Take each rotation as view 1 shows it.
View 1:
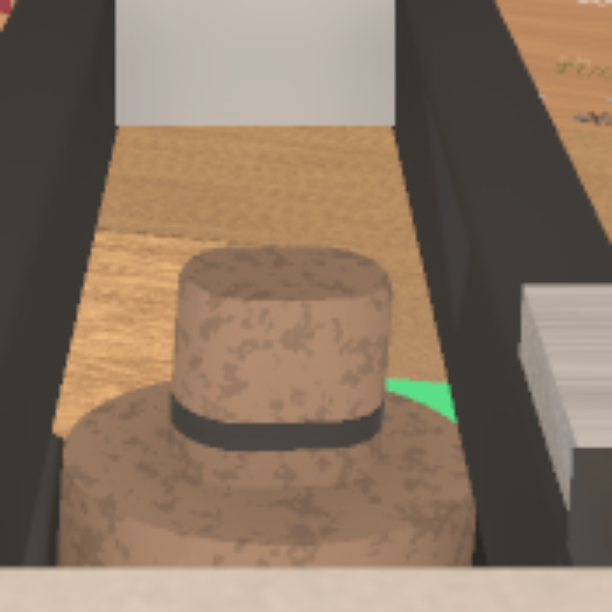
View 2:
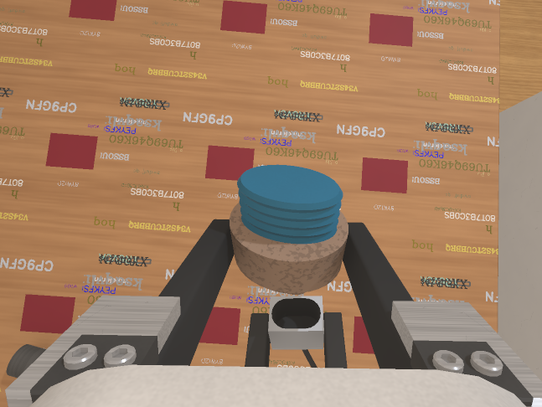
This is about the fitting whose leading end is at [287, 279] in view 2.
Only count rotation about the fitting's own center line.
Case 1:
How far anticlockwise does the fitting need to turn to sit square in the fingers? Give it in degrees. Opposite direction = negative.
-10
